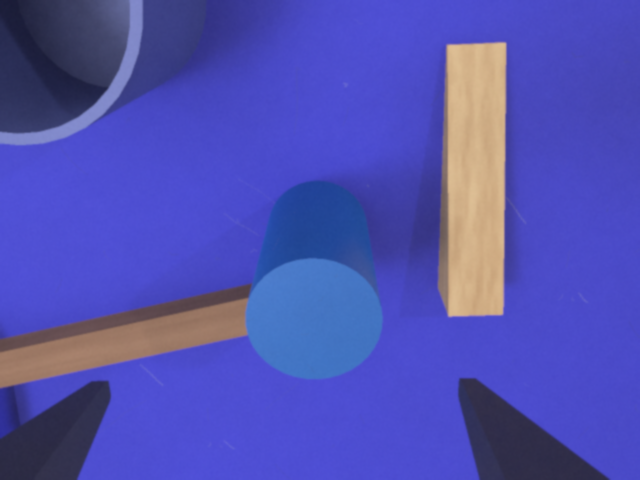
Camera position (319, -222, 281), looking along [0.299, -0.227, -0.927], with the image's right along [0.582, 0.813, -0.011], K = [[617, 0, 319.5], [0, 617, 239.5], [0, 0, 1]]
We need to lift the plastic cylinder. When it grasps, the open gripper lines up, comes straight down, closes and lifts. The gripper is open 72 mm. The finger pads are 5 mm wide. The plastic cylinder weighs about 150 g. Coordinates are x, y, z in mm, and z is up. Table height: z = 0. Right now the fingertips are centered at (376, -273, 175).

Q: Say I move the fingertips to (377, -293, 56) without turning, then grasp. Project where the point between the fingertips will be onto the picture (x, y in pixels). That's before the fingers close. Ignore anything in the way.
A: (265, 232)

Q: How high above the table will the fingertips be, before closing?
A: 56 mm

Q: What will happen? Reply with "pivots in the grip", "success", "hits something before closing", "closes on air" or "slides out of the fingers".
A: hits something before closing
